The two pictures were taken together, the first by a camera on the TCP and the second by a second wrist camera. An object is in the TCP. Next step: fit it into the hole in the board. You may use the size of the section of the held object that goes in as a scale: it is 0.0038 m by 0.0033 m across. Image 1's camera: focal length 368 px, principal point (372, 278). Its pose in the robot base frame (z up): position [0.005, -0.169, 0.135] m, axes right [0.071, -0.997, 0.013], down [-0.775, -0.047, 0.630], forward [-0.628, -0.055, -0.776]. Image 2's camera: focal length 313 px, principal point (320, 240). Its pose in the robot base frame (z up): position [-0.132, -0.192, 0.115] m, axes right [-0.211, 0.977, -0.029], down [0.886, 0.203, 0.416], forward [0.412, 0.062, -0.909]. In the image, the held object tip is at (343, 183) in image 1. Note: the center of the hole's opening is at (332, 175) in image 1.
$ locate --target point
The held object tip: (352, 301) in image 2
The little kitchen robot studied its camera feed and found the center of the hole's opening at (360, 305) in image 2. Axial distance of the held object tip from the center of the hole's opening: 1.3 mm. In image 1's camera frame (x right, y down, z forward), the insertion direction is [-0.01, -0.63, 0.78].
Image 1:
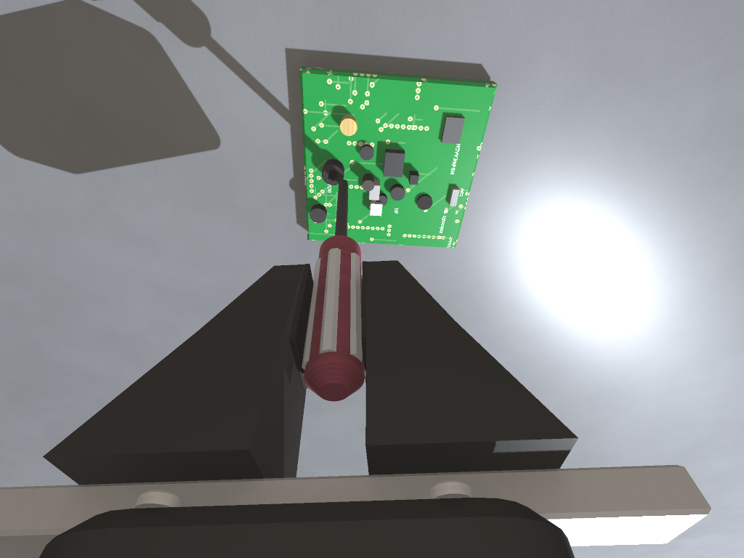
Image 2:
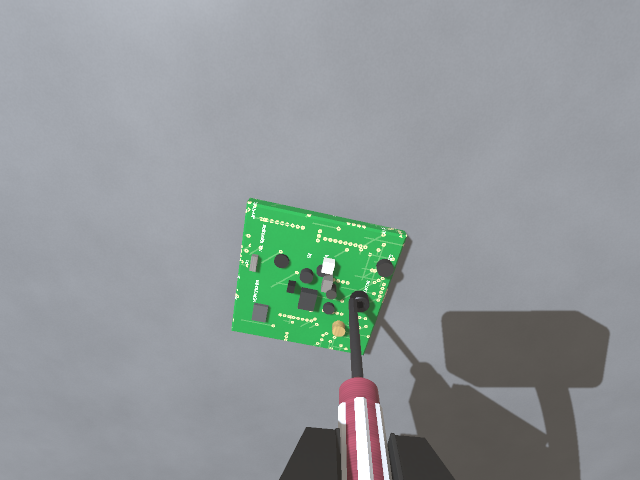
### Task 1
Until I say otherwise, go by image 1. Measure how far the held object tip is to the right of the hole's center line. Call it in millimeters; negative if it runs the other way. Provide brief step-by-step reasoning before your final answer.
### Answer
Tip at (343, 183), hole at (332, 175)
Gap along the axis ≈ 1.3 mm
Pushed straight in, it lands at (343, 181)
Its miss has a component of 11.8 px to the right
Scale that way ≈ 2.64 px/mm
Offset = 11.8 / 2.64 = 4.5 mm
So: 4.5
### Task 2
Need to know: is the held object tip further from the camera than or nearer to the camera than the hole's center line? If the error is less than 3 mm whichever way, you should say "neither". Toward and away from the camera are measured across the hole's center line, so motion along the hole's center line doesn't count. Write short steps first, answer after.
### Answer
Image 1: tip at (343, 183), hole at (332, 175)
Image 2: tip at (352, 301), hole at (360, 305)
Let g be the gap along the axis, d the offset away from image 1's camera, and s the offset to the right in image 1
s ≈ 4.5 mm
In image 1 it looks 2.0 mm out along the axis: 0.4 g + 0.91 d - 0.03 s = 2.0
In image 2 it looks -2.2 mm out along the axis: 0.6 g - 0.7 d - 0.38 s = -2.2
Solving: g = 1.3 mm, d = 1.8 mm
So: neither
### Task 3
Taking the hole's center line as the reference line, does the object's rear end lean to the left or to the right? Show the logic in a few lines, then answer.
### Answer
Tip at (343, 183)
50 mm back along its center line: (339, 260)
If it were straight, that would be at (335, 260)
The difference has a component of 4.8 px to the right
At about 3.63 px/mm, that's 4.8 / 3.63 = 1.3 mm
Its rear end leans asin(1.3 / 50) = 1° that way, so its tip points to the left
So: Right
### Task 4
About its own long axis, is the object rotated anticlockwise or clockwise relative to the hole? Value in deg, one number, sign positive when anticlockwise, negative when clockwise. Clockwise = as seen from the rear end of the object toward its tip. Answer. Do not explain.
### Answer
7
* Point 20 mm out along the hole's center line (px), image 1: (328, 199)
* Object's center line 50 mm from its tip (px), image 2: (359, 402)
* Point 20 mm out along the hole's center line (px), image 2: (364, 336)
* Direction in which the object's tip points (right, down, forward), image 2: [0.06, -0.41, 0.91]
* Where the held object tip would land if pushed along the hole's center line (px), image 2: (352, 299)
